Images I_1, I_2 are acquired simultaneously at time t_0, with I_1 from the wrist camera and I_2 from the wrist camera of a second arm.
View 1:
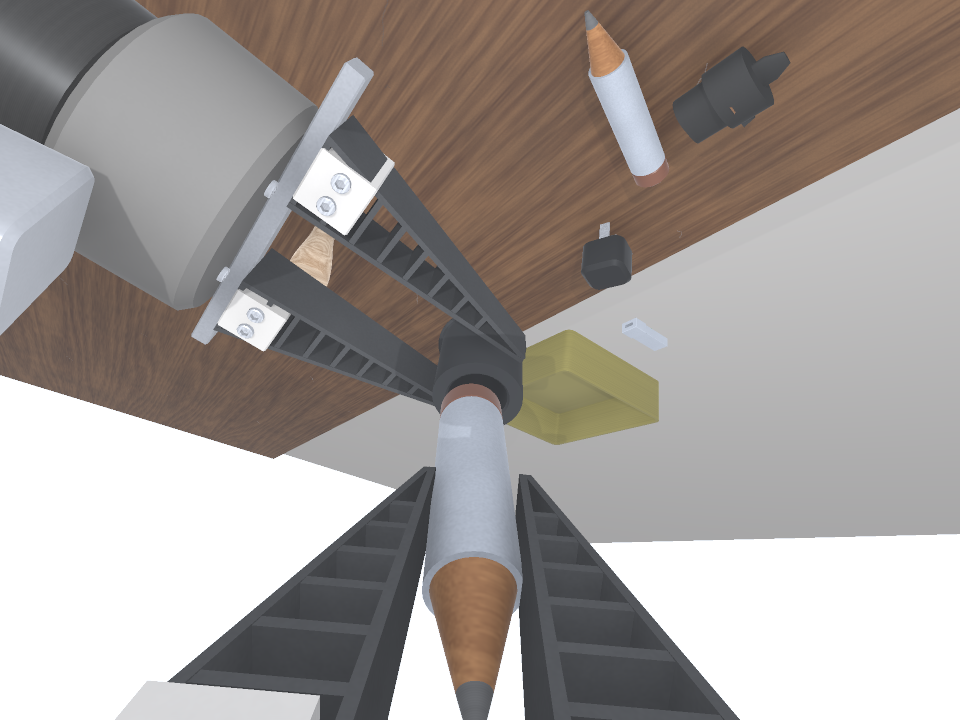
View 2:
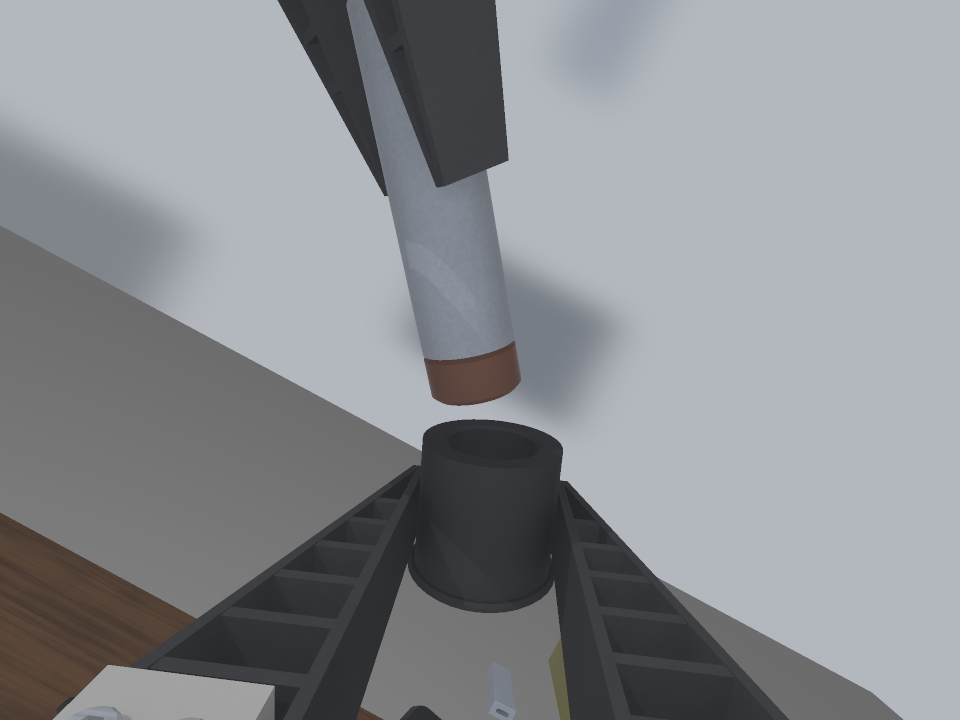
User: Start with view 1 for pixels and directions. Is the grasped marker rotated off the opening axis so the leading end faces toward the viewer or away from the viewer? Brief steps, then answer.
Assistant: Leading end at [470, 409]
50 mm back along its center line: [472, 516]
If it were straight, that would be at [455, 557]
The difference has a component of 34.5 px toward the viewer
At about 2.56 px/mm, that's 34.5 / 2.56 = 13.5 mm
Its tail end leans asin(13.5 / 50) = 16° that way, so its leading end points away from the viewer
So: Away
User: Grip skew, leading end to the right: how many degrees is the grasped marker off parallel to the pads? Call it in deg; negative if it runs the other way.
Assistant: -4
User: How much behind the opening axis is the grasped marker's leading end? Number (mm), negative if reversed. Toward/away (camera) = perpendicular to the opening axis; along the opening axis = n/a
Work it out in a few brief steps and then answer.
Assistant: View 1: leading end at [470, 409], opening at [477, 398]
View 2: leading end at [477, 389], opening at [492, 440]
Let g be the gap along the axis, d the offset away from view 1's camera, and s the offset to the right in view 1
s ≈ -1.7 mm
In view 1 it looks 3.6 mm out along the axis: 0.67 g + 0.74 d + 0.01 s = 3.6
In view 2 it looks 9.9 mm out along the axis: 0.94 g + 0.19 d + 0.27 s = 9.9
Solving: g = 12.3 mm, d = -6.2 mm
So: -6.2
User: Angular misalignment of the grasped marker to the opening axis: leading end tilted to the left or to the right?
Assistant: Left
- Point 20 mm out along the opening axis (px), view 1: [473, 442]
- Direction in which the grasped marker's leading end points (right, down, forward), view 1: [-0.02, -0.38, 0.93]
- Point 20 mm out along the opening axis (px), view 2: [501, 350]
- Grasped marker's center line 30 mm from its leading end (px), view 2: [448, 242]
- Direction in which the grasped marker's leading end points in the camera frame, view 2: [0.18, 0.95, 0.27]
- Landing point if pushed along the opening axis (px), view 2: [472, 446]
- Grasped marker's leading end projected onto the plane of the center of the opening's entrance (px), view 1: [473, 383]
